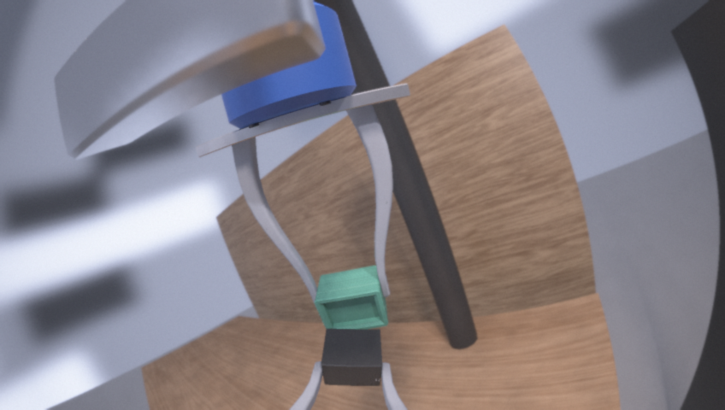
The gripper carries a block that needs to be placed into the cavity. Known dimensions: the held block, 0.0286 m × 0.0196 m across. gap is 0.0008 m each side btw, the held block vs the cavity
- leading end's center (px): [353, 339]
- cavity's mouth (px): [352, 314]
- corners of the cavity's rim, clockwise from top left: [322, 305], [373, 297], [380, 322], [332, 329]
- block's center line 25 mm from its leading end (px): [351, 376]
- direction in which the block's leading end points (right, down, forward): [0.02, -0.36, 0.93]
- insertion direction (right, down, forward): [0.02, -0.36, 0.93]
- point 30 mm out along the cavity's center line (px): [350, 354]
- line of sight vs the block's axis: 49.5 deg
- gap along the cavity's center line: 16.4 mm
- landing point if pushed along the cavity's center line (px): [354, 319]

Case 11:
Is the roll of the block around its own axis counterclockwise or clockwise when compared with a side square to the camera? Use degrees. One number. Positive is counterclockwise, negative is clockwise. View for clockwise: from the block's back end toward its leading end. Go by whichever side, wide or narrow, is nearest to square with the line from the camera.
2.0

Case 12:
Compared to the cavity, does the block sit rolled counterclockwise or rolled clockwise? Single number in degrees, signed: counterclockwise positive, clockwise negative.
-13.5

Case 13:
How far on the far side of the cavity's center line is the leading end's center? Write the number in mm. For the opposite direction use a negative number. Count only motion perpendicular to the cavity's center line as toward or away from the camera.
4.1

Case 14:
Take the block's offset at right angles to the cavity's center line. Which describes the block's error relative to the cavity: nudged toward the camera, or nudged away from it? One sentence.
It's nudged away from the camera.

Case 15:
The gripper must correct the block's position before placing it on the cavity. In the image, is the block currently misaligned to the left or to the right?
To the right
